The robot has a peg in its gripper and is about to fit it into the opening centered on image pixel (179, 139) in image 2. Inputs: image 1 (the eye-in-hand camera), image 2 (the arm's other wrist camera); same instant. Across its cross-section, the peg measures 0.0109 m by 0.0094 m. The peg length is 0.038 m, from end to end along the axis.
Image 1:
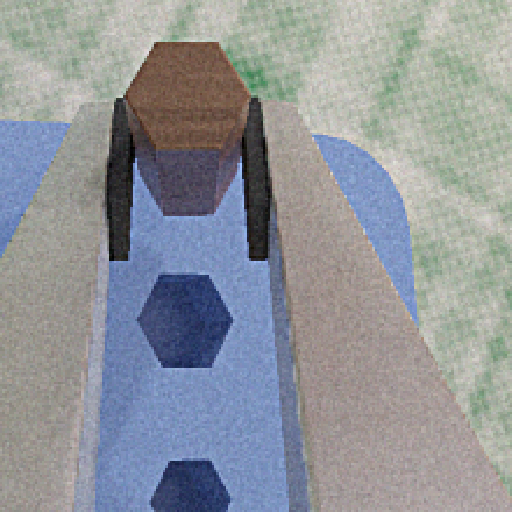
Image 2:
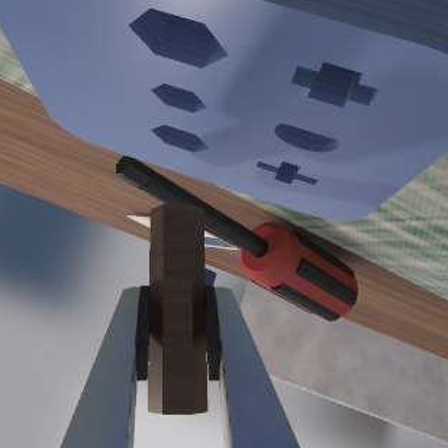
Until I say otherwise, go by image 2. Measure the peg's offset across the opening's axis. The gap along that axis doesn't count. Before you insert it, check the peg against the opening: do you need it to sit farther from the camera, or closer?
Closer
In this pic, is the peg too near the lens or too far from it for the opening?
Too far
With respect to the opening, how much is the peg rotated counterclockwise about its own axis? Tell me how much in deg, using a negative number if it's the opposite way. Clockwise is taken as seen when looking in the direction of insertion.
-1
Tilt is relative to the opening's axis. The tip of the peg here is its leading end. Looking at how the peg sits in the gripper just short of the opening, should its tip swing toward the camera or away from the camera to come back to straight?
Its tip should swing 2° toward the camera.
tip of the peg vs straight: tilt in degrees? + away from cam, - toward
+2°
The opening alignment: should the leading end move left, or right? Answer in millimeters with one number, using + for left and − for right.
4.1
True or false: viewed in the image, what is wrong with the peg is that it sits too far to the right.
True
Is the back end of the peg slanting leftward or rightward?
It slants rightward.
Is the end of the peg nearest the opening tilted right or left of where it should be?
left
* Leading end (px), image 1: (187, 172)
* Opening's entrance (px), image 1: (185, 320)
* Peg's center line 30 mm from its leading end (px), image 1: (187, 113)
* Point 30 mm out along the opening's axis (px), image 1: (290, 293)
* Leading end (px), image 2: (177, 209)
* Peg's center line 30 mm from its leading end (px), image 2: (177, 367)
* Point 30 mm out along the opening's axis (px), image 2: (122, 296)
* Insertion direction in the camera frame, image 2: [0.33, -0.88, 0.33]
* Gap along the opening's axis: 9.5 mm
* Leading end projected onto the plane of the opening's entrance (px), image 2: (191, 167)
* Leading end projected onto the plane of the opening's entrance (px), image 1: (161, 187)
